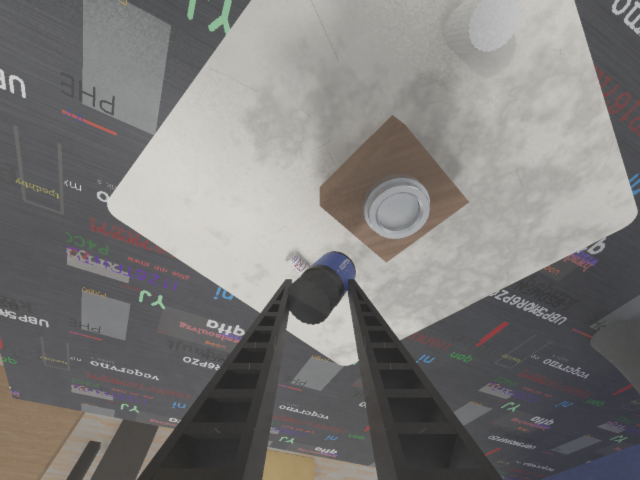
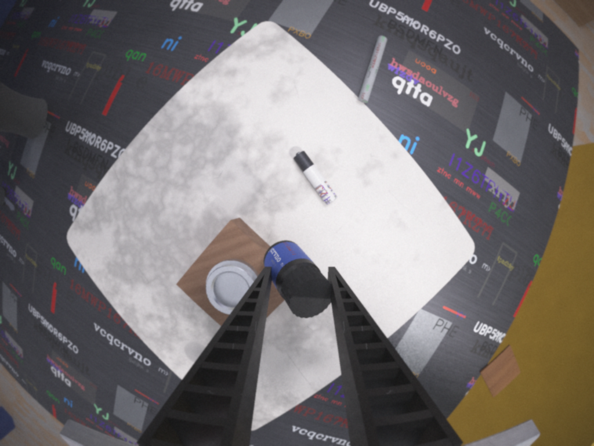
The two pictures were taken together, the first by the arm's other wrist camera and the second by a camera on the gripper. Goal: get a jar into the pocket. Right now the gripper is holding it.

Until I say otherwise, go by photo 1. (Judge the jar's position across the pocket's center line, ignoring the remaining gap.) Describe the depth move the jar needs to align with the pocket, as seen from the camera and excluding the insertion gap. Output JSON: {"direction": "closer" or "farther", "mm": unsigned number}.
{"direction": "closer", "mm": 14.7}
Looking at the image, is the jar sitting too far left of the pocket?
Yes
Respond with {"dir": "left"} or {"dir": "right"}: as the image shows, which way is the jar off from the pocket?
{"dir": "left"}
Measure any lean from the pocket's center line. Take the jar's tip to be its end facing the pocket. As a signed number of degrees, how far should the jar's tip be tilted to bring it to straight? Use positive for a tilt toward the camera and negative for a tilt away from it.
+23°
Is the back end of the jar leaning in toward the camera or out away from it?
toward
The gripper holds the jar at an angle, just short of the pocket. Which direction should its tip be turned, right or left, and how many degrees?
Left, 16 degrees
